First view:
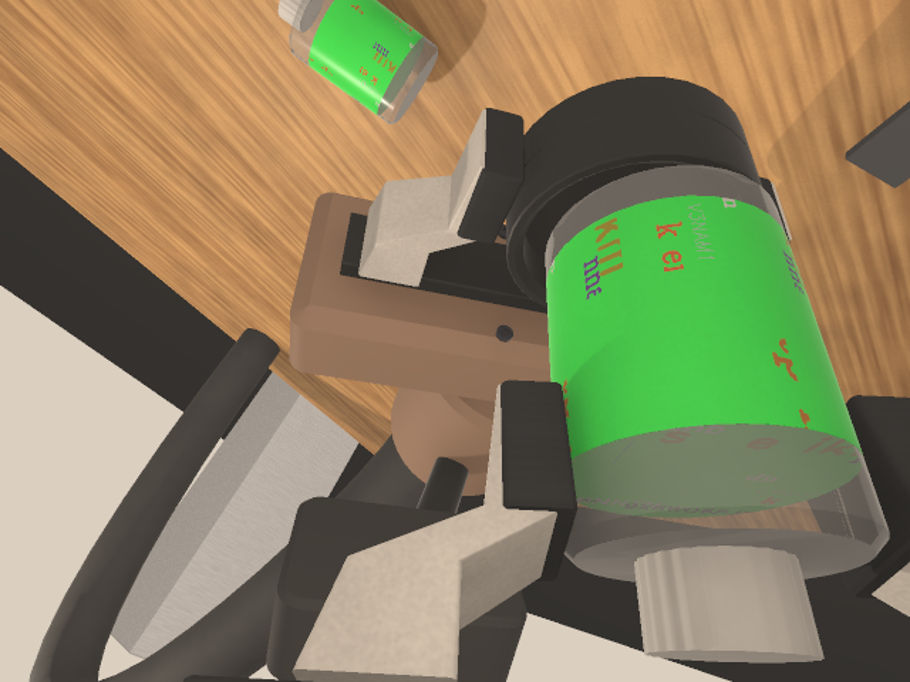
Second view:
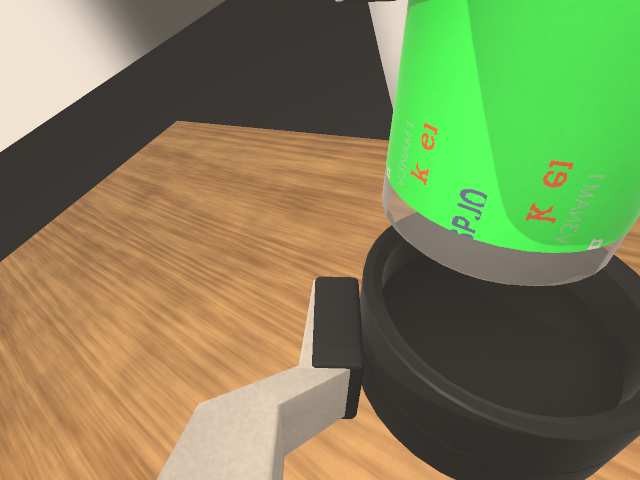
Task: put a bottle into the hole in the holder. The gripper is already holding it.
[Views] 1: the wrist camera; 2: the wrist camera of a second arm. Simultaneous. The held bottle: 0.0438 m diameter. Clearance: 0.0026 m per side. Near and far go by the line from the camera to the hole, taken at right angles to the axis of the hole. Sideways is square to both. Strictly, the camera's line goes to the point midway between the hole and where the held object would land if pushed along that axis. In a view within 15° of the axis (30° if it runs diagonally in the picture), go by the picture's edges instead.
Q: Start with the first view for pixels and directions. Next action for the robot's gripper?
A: Move the bottle 5.0 mm left and 11.7 mm away from the camera. Then guide it straight in.
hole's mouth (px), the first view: (631, 253)
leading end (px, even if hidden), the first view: (654, 244)
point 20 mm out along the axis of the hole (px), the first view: (642, 326)
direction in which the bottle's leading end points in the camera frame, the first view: [0.05, -0.85, 0.53]
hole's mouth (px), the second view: (509, 288)
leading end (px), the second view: (488, 214)
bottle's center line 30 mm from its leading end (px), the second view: (543, 59)
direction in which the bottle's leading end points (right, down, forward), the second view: [-0.01, 0.77, 0.64]
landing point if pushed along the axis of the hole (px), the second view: (477, 245)
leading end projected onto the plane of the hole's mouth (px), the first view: (649, 213)
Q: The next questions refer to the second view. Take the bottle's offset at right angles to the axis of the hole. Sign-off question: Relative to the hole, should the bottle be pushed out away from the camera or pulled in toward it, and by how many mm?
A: In toward the camera, 9.3 mm
